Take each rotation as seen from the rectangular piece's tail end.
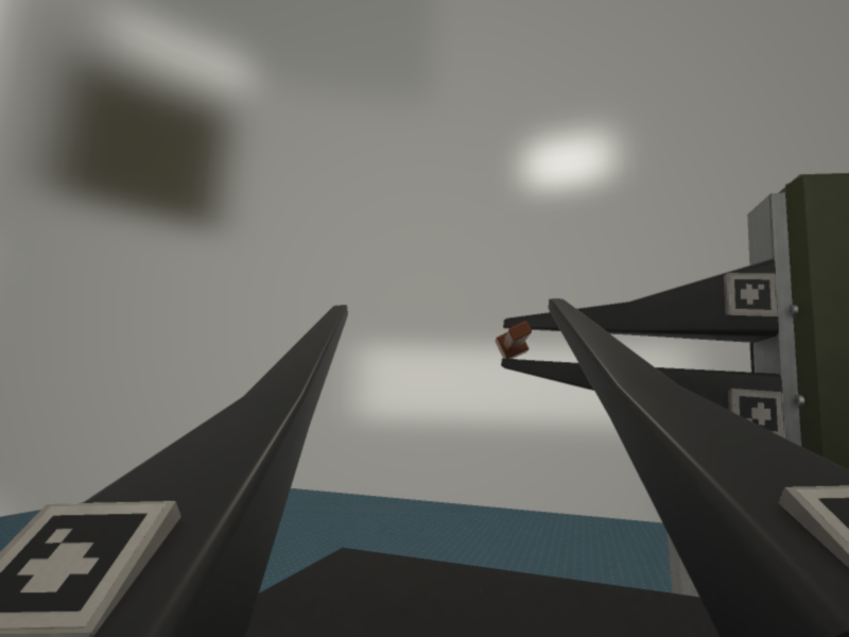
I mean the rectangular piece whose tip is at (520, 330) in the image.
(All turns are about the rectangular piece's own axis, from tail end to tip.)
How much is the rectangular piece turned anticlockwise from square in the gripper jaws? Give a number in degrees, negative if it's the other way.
-29
